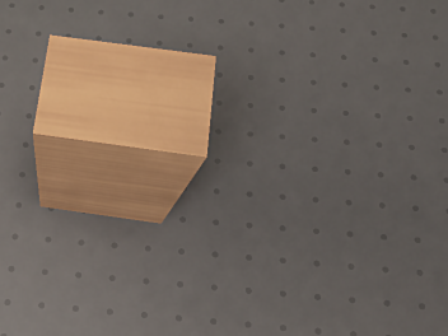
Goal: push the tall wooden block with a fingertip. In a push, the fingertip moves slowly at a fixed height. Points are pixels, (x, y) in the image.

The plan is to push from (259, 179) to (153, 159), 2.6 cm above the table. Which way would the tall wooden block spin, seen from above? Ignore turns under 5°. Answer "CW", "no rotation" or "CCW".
no rotation

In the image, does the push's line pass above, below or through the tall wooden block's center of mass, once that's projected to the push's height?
Through it

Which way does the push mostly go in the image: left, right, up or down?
left
